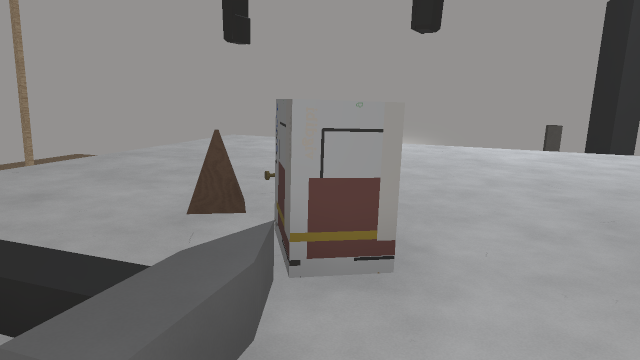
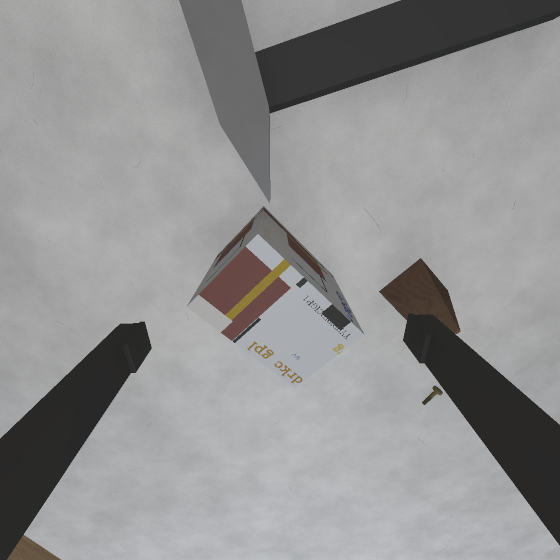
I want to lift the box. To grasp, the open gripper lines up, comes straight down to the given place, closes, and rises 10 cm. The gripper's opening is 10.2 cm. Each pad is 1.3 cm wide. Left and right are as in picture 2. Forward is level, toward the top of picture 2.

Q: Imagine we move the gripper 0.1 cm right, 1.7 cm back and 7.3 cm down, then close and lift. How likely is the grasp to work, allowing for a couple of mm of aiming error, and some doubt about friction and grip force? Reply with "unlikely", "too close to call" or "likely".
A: likely
